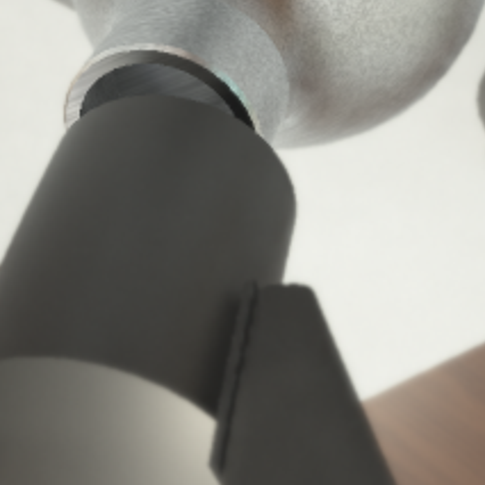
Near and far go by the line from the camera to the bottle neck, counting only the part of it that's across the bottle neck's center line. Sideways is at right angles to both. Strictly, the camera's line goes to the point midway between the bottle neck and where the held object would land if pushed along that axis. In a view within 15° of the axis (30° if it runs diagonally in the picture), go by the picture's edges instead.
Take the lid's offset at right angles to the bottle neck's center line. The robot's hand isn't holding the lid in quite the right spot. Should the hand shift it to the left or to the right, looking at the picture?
It should shift it to the left.
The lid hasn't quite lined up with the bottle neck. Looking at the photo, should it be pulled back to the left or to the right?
It should be pulled back to the left.
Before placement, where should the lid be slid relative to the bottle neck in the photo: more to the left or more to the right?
It should be slid more to the left.
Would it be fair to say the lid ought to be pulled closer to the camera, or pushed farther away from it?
pulled
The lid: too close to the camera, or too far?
Too far
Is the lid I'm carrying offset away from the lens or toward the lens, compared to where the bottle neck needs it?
It's offset away from the lens.
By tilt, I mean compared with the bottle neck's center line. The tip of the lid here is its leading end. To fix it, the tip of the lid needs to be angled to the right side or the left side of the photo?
It needs to be angled to the right side.
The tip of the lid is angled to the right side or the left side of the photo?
It is angled to the left side.
